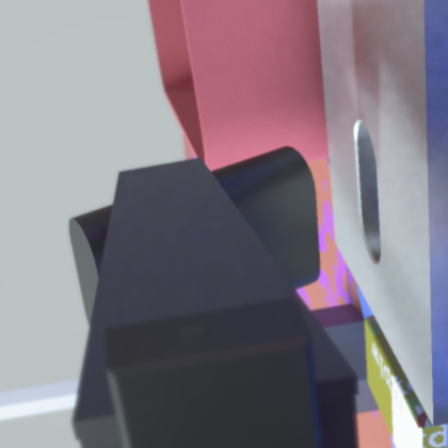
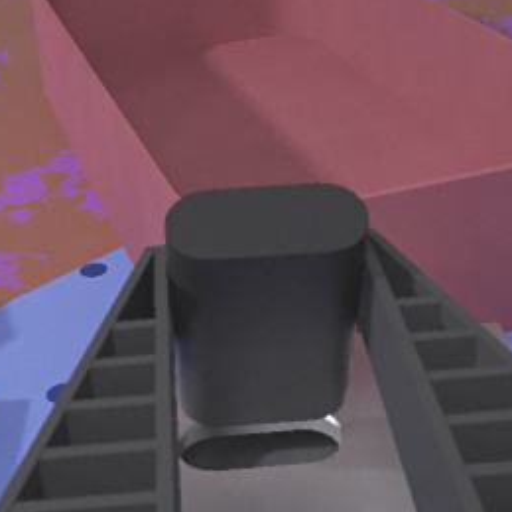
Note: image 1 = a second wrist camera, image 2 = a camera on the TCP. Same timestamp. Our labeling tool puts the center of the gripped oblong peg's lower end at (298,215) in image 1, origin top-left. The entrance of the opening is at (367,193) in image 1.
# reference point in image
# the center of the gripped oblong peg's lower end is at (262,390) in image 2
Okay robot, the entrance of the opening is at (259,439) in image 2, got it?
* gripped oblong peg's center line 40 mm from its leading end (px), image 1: (132,276)
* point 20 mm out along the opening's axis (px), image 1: (278,208)
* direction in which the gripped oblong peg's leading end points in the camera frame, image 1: [0.91, -0.30, 0.29]
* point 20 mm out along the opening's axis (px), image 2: (255,359)
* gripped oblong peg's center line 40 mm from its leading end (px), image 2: (265,257)
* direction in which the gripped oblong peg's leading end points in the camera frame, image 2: [0.03, 0.68, 0.73]
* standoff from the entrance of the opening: 16.8 mm
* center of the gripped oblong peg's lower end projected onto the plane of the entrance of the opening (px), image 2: (266,458)
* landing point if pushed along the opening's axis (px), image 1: (375,202)

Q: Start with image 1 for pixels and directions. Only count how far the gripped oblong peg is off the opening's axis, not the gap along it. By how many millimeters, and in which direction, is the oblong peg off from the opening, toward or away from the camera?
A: 5.4 mm toward the camera

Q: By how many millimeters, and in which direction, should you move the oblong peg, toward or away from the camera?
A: 5.4 mm away from the camera

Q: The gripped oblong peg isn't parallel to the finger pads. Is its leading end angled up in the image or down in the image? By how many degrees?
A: down, 1°

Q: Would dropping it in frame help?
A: No

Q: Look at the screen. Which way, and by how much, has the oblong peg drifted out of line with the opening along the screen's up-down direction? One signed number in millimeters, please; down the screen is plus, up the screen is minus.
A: +2.3 mm

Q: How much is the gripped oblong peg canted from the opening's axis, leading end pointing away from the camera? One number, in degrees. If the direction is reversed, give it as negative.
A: 18

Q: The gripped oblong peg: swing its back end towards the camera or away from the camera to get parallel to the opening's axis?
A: away

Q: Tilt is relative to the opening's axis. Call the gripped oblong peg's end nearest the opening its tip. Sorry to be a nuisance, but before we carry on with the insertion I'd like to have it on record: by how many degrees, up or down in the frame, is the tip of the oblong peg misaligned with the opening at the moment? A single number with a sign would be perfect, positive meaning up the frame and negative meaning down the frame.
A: +9°

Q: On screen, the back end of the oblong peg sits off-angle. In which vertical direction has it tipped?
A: Down
